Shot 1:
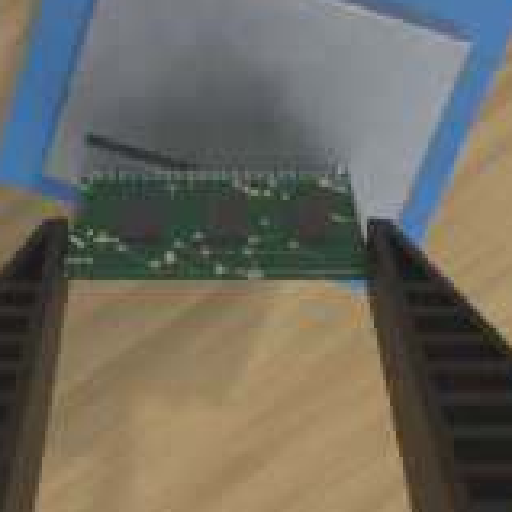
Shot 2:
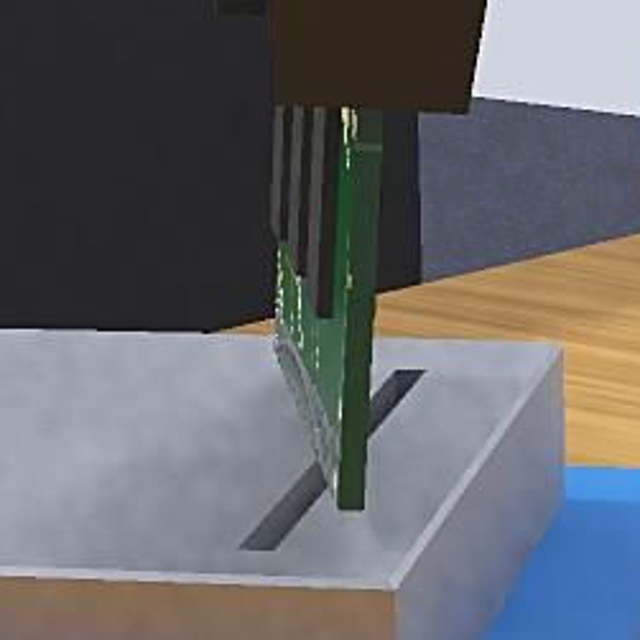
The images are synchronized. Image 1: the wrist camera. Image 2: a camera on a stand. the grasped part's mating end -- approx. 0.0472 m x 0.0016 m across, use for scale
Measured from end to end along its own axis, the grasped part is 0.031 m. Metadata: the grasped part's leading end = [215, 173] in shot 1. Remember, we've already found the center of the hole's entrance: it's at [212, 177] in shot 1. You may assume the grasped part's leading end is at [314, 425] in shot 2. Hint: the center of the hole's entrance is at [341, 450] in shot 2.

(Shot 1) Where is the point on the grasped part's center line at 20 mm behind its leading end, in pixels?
[217, 235]

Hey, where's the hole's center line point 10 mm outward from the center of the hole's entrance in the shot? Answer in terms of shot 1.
[212, 202]

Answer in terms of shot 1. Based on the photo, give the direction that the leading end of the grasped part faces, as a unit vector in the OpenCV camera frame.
[0.00, -0.39, 0.92]

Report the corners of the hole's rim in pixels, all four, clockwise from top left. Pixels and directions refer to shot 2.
[396, 369], [426, 370], [273, 551], [236, 549]

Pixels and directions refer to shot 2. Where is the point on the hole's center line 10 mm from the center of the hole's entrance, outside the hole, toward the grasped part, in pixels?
[336, 300]

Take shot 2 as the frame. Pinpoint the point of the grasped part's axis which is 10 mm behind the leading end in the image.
[321, 273]

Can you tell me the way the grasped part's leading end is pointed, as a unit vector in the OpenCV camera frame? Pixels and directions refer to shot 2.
[-0.07, 0.93, 0.37]

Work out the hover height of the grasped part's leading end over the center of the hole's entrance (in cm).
0.17 cm

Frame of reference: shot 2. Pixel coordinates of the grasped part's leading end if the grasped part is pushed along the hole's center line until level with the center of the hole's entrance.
[315, 450]

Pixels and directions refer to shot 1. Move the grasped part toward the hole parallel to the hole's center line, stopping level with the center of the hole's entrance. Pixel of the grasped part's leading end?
[215, 168]

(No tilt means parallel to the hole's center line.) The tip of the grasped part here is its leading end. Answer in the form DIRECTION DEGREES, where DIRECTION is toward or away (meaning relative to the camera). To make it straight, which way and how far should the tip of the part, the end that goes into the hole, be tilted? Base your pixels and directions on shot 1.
away 5

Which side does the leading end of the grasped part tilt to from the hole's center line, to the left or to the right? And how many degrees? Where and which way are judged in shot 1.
left, 1°

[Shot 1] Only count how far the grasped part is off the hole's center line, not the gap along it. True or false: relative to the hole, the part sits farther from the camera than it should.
False

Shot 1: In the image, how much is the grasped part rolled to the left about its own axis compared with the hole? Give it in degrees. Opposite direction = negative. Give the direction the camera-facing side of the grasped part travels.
18

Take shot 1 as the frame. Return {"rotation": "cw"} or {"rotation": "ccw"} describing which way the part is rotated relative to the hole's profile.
{"rotation": "ccw"}
